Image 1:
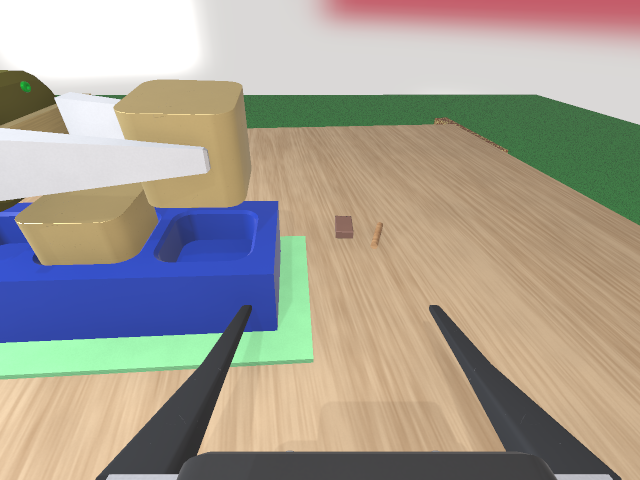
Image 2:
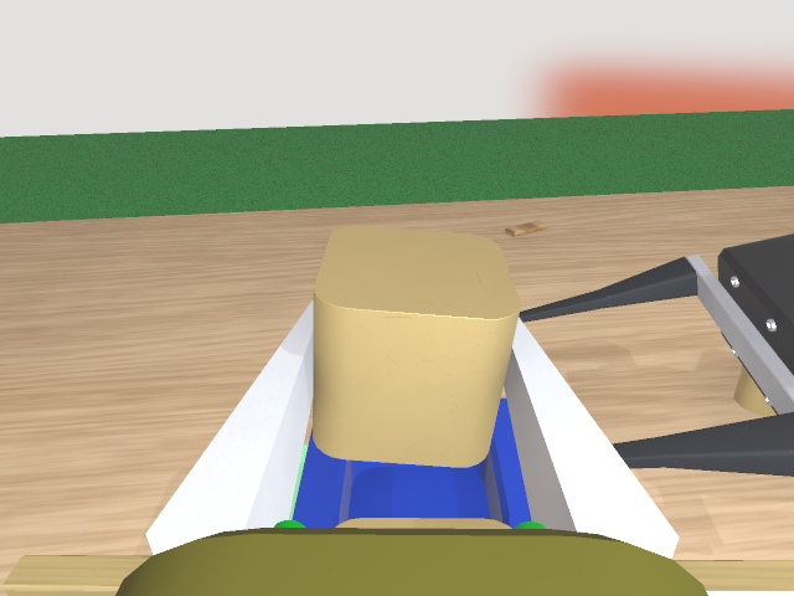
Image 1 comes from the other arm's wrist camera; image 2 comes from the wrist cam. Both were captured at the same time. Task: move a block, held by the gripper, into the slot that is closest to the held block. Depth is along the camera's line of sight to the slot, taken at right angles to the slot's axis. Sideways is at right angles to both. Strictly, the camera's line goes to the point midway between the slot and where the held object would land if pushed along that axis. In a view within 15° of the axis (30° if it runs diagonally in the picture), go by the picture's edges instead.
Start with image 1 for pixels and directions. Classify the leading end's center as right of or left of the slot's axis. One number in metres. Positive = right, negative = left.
+0.0021
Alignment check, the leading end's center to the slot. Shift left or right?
left
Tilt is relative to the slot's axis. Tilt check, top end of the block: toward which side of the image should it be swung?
Right
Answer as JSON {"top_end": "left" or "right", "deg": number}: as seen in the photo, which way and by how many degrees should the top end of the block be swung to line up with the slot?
{"top_end": "right", "deg": 2}
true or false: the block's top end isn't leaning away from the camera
true
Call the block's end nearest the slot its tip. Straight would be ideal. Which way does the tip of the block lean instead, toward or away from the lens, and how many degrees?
Away from the lens, 5°
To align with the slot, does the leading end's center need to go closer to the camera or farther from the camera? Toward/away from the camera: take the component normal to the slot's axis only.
closer
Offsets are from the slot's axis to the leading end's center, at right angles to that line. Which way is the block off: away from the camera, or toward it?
away
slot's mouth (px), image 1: (210, 232)
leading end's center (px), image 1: (204, 182)
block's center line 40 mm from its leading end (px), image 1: (188, 112)
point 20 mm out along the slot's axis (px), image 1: (204, 204)
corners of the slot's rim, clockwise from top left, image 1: (178, 211), (256, 211), (248, 258), (151, 260)
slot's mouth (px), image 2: (419, 475)
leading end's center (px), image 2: (401, 402)
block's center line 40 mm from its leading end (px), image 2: (413, 291)
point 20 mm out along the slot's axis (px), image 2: (420, 431)
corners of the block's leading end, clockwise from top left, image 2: (330, 349), (474, 360), (493, 470), (307, 457)
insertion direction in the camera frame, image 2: [0.01, 0.87, 0.49]
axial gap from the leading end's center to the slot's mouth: 0.0315 m
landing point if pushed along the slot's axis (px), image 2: (402, 473)
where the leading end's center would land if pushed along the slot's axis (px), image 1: (213, 227)
